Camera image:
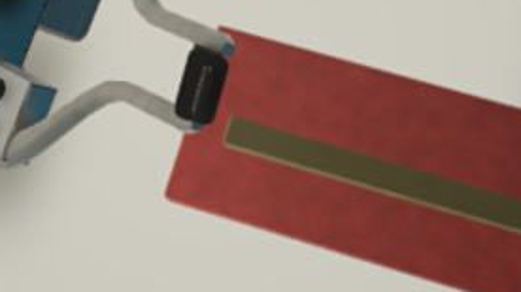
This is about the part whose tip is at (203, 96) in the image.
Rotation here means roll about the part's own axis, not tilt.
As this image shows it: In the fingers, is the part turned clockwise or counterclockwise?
Counterclockwise
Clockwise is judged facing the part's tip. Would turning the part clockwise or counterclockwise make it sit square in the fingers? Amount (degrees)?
Clockwise, 6°
